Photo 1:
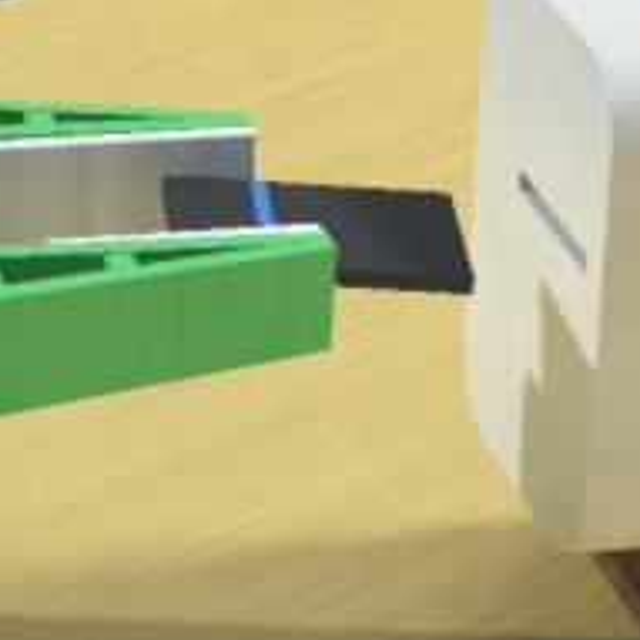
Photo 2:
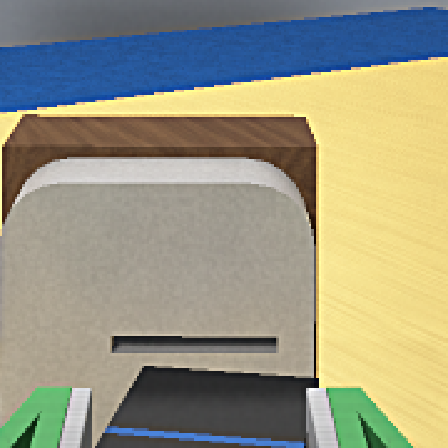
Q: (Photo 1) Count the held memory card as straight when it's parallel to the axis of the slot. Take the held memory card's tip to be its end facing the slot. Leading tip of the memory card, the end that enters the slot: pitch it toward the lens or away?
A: Away

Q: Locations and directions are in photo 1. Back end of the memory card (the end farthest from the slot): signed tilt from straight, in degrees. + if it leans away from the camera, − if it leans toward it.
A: 8°

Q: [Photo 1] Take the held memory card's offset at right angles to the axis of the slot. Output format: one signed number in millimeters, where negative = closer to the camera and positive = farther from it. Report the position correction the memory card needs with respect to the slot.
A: 4.5

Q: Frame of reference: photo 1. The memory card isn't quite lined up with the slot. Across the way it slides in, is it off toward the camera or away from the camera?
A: toward

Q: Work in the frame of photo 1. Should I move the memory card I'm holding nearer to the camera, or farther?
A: I should move it farther.

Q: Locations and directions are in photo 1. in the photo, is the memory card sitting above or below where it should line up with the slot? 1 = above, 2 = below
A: 2

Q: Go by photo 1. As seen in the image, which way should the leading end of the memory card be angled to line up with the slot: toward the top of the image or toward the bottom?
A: top
